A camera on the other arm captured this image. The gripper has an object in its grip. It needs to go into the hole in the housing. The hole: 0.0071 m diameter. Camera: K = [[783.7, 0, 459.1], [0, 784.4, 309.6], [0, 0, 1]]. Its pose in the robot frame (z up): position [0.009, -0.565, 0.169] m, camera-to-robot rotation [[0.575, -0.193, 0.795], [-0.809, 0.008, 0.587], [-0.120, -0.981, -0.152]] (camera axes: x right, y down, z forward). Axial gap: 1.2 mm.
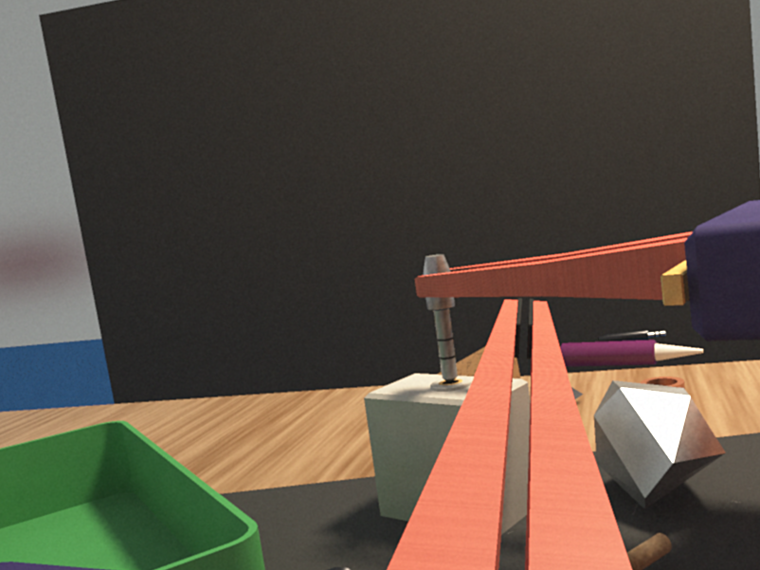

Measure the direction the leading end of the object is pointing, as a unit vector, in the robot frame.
[0.00, 0.00, -1.00]
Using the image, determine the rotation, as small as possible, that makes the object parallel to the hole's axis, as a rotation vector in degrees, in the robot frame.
[0, 0, 0]
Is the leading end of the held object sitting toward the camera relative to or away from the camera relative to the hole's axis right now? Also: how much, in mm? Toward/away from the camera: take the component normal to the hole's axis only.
Toward, 0.1 mm
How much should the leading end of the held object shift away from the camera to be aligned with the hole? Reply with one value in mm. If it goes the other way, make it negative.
0.1
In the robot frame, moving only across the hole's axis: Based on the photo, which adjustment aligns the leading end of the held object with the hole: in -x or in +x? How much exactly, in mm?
0.0 mm
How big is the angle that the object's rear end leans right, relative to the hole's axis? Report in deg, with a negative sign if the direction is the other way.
0
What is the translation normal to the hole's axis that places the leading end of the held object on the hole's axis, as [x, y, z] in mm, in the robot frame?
[0.0, 0.0, 0.0]
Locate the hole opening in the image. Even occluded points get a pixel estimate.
(450, 382)
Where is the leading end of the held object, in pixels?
(450, 379)
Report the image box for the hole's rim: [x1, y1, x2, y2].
[441, 379, 459, 384]
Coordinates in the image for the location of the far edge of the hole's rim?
(450, 380)
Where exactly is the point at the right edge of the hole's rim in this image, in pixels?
(459, 380)
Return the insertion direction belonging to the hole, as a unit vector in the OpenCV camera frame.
[0.12, 0.98, 0.15]
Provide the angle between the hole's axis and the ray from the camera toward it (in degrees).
76 degrees
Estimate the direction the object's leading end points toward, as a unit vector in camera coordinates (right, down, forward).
[0.12, 0.98, 0.15]
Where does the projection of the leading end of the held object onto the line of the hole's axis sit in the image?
(450, 379)
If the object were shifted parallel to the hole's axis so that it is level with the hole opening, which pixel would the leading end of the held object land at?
(450, 382)
